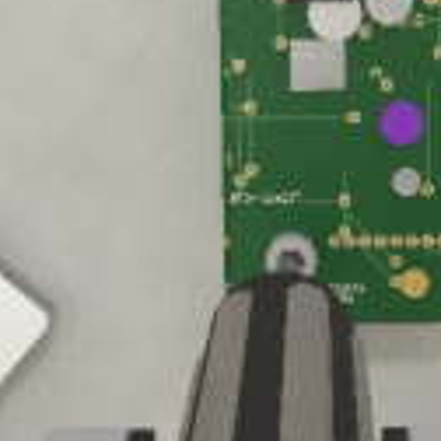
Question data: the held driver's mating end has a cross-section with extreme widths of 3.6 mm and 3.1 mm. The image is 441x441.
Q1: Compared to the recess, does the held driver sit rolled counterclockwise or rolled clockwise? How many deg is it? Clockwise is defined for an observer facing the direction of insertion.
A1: Hard to tell from this view: probably between 17 degrees clockwise and 16 degrees counterclockwise. A closer look or another angle would help.

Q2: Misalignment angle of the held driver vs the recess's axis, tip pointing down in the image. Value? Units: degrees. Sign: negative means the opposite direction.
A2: -5

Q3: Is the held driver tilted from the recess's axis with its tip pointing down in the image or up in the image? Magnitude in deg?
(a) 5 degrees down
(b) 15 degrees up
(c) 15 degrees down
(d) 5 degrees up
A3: d

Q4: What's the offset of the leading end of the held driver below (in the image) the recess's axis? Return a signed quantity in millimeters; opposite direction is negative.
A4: +0.6

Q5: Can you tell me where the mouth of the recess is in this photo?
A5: (290, 262)

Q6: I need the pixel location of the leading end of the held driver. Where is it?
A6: (287, 266)

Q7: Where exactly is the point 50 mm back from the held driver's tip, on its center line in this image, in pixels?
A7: (279, 391)

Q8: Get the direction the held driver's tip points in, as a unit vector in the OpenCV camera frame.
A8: [0.01, -0.31, 0.95]

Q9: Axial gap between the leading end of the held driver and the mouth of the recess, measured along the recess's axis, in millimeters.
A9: Unclear from nearly end-on: about 0 to 16 mm. A look from the side would help.

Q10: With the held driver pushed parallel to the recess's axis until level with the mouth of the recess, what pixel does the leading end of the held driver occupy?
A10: (287, 266)

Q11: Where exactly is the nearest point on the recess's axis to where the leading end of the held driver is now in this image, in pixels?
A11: (290, 262)
